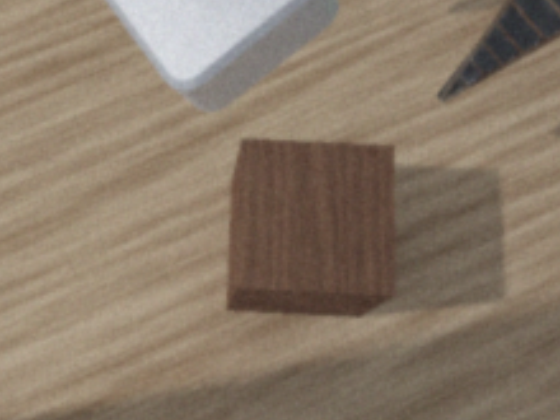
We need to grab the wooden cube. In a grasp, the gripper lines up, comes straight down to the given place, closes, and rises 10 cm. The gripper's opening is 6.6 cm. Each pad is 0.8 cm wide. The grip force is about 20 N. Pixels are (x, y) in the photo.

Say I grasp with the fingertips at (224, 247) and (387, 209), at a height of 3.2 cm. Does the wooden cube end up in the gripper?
Yes
